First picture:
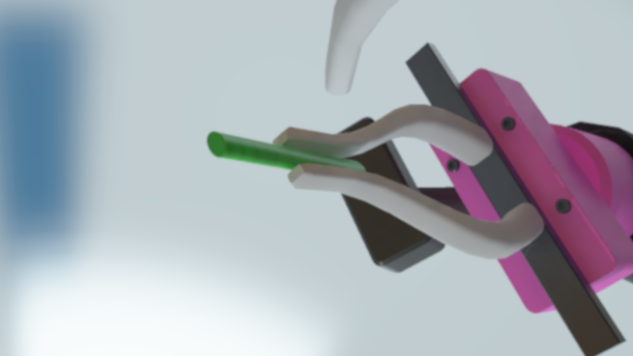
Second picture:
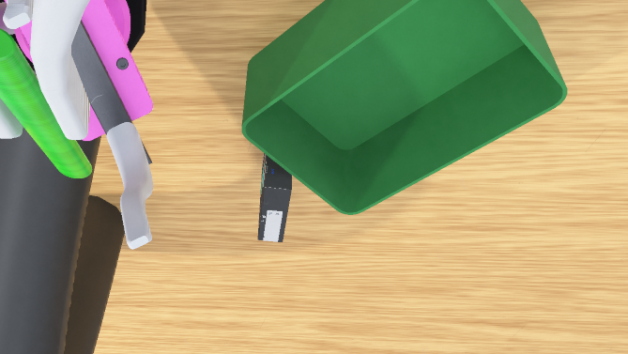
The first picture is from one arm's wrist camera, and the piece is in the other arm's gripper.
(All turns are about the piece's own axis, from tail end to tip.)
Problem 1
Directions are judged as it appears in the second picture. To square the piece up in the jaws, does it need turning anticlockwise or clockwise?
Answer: Anticlockwise
